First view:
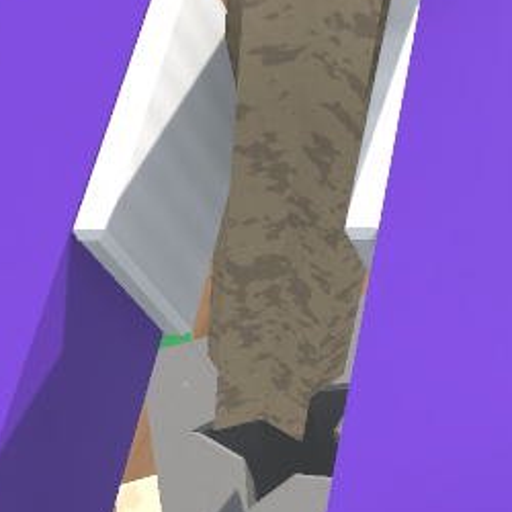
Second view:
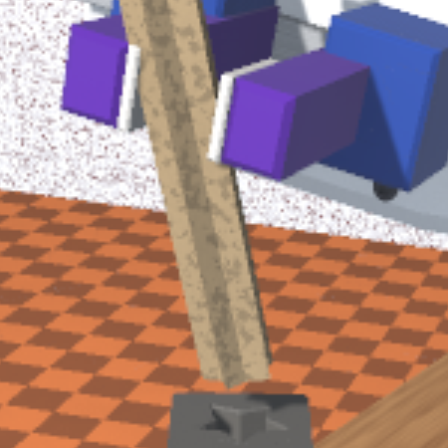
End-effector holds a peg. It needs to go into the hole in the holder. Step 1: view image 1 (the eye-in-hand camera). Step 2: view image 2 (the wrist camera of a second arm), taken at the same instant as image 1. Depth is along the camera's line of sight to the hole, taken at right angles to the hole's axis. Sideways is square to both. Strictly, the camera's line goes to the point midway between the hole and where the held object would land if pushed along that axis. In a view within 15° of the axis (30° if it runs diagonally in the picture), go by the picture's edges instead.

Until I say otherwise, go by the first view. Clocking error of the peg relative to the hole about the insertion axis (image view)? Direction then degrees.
CW 22 deg
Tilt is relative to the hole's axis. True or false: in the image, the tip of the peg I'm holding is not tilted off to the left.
False
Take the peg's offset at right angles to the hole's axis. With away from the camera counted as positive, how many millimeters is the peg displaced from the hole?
0.7 mm
